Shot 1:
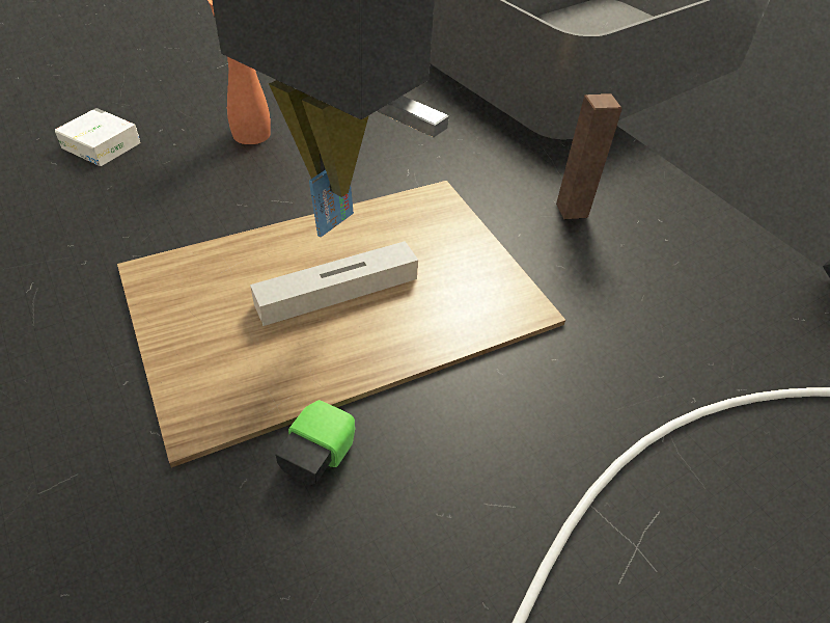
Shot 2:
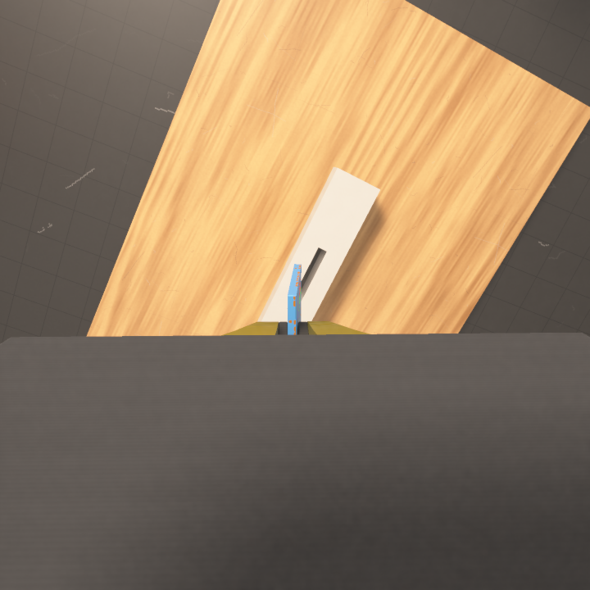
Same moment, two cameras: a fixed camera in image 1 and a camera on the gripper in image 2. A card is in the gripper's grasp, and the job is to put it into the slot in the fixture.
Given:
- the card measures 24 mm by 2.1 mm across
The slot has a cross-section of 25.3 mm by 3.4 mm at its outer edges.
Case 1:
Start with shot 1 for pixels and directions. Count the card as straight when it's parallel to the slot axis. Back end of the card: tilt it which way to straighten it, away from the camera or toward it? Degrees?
Toward the camera, 2°
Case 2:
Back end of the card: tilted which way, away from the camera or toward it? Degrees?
Away from the camera, 2°
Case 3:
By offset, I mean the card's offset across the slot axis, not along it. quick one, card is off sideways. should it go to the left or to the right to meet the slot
to the right
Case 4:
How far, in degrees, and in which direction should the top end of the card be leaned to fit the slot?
4° to the right
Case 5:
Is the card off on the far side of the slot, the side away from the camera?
Yes
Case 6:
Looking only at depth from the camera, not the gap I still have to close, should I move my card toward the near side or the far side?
Toward the near side.
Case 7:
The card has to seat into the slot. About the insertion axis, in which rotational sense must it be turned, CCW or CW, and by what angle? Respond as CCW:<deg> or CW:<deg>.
CW:26
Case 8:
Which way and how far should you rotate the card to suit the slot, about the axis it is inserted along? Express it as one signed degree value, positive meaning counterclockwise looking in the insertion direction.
-26°
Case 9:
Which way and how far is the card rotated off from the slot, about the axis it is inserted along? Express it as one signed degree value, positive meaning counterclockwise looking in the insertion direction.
+26°
